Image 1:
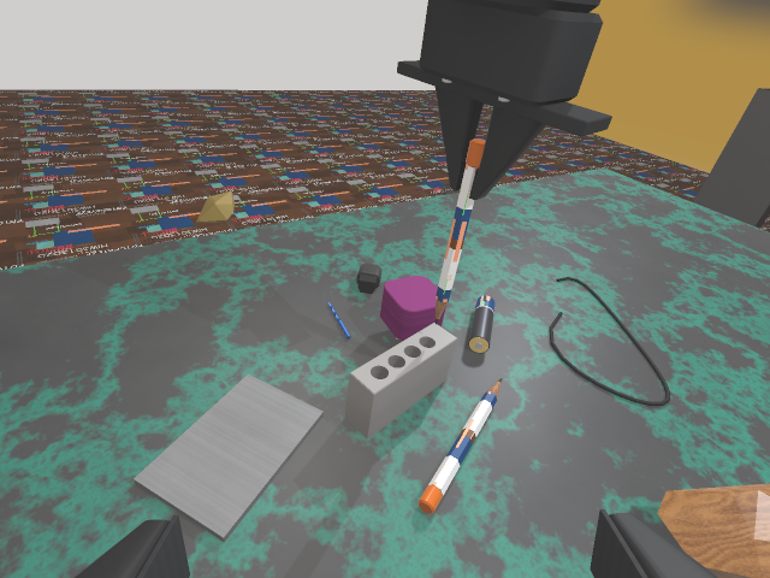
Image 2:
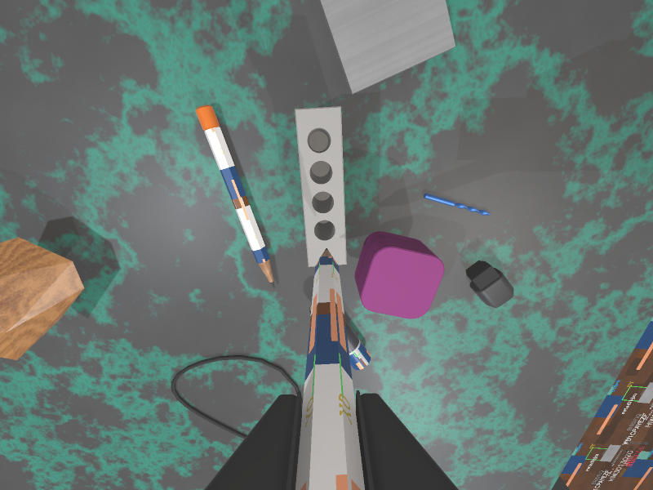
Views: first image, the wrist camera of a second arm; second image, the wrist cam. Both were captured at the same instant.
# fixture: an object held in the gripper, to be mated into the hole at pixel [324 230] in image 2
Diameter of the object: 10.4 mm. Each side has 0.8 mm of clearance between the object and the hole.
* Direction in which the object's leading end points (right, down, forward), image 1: [-0.11, 0.79, 0.61]
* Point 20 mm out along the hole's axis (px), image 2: (325, 241)
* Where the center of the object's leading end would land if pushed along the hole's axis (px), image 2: (325, 241)
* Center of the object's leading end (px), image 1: (436, 324)
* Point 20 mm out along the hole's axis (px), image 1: (432, 320)
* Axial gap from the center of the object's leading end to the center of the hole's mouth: 13.2 mm
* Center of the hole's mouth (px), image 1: (427, 342)
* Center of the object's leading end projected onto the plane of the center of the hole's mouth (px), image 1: (432, 338)
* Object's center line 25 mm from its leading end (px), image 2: (326, 266)
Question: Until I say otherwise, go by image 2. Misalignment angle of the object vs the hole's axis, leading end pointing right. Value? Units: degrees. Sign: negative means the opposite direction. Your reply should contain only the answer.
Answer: 1
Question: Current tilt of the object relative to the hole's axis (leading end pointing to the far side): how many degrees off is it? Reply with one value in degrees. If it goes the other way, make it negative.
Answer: 2
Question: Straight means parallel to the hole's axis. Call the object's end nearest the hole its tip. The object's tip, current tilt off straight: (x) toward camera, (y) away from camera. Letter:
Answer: y
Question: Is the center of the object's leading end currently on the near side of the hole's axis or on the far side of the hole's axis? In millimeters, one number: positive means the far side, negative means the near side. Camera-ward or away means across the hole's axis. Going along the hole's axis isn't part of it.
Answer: 6.4
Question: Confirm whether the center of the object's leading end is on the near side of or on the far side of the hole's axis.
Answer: Far side
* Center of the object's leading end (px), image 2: (326, 249)
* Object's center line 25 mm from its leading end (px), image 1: (442, 296)
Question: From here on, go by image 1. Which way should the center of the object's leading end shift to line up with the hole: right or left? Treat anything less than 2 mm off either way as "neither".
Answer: Left
